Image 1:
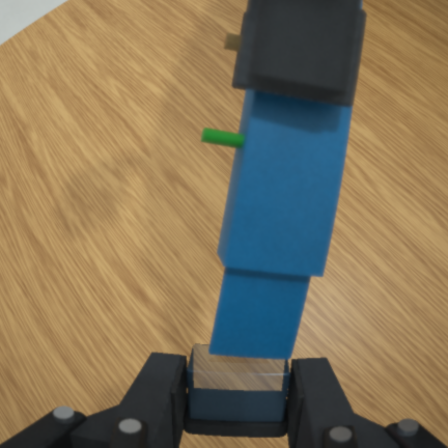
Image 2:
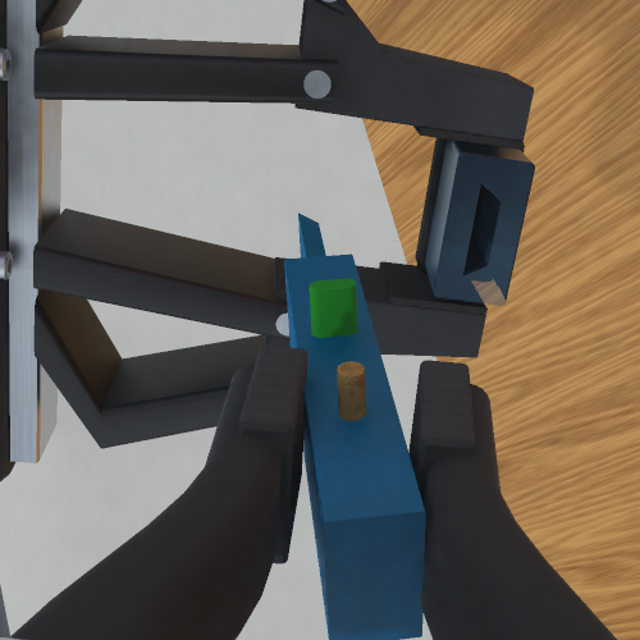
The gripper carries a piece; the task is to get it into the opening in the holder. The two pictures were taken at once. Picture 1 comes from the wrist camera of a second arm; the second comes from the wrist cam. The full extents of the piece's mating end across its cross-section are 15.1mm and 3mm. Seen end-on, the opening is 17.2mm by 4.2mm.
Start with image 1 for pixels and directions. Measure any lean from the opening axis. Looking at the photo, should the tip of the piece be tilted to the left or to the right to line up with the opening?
To the right.
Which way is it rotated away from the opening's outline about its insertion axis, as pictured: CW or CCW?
CCW
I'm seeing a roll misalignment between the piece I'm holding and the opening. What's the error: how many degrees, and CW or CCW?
10.1° CCW
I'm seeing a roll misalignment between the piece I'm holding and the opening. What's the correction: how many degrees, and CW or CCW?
10.1° CW
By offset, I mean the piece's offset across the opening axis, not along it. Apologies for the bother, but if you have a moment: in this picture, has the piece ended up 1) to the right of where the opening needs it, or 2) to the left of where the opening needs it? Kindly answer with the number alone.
1
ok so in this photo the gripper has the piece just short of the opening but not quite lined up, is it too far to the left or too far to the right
too far to the right
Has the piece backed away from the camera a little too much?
No
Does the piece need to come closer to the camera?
No.
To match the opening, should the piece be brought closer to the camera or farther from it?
Farther
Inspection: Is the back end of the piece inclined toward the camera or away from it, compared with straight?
The back end is inclined 8.0° away from the camera.
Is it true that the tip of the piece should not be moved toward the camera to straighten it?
Yes
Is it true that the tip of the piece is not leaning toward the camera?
No
